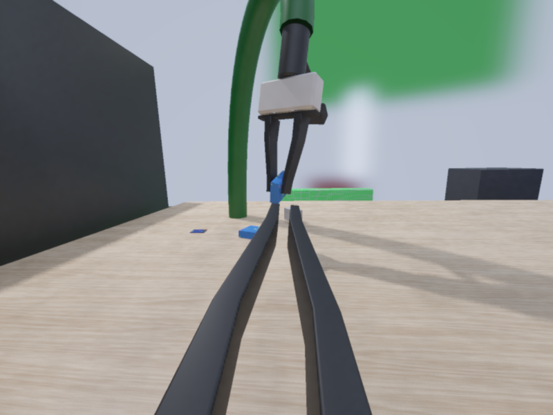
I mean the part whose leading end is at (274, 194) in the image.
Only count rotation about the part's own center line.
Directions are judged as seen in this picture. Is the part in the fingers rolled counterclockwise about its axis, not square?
no

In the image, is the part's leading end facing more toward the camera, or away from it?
toward
